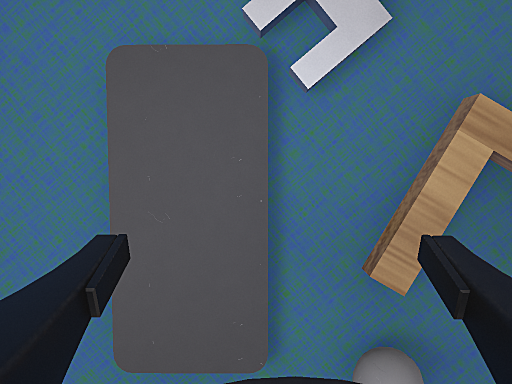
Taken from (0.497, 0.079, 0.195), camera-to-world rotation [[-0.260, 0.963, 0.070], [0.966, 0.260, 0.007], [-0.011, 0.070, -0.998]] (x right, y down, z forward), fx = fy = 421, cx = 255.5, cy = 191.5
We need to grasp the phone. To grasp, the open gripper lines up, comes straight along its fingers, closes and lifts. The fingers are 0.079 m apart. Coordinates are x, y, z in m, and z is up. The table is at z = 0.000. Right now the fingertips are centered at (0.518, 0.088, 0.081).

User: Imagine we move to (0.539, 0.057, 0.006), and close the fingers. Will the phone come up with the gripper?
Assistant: Yes.

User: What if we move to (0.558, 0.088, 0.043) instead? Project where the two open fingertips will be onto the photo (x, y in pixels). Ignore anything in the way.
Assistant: (135, 328) and (348, 329)

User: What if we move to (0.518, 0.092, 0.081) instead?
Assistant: (145, 250) and (434, 251)

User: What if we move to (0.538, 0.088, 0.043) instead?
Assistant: (149, 275) and (364, 276)

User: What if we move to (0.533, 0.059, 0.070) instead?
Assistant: (36, 258) and (297, 259)

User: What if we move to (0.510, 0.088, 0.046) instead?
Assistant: (165, 204) and (388, 205)

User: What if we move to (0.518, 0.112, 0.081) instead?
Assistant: (215, 268) and (504, 270)
